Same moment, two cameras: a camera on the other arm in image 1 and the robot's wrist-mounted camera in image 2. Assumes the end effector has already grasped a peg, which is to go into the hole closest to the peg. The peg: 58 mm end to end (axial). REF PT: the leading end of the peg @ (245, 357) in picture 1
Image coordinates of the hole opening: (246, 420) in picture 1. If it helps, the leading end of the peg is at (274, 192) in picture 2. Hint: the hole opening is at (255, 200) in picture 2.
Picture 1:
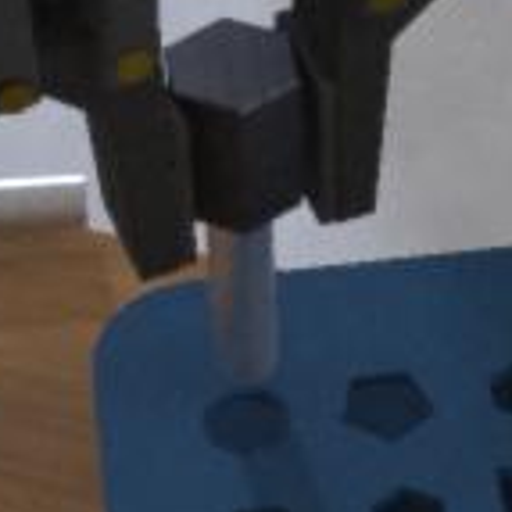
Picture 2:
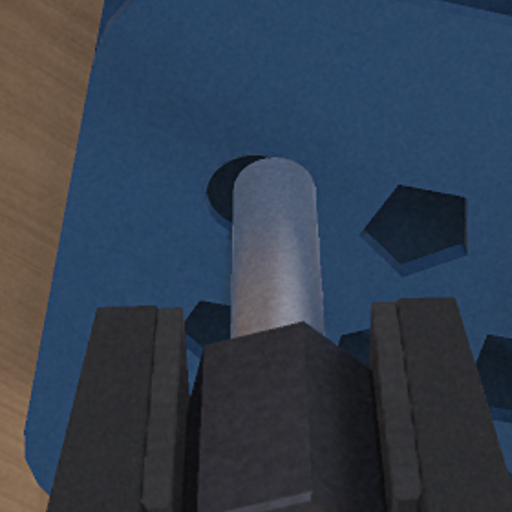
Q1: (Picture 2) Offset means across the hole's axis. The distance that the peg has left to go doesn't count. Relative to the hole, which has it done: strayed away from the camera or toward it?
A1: toward
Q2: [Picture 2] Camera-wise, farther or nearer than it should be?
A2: Nearer
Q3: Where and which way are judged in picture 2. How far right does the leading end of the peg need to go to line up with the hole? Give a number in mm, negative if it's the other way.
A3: -2
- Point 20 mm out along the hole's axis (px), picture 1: (242, 331)
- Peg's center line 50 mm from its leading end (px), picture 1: (234, 108)
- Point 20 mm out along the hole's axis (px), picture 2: (255, 299)
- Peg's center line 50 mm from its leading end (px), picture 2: (282, 506)
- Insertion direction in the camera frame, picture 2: [-0.06, -0.56, 0.82]
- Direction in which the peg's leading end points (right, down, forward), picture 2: [-0.06, -0.56, 0.82]
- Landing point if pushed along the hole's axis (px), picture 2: (273, 159)
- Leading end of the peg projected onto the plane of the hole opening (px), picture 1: (247, 388)
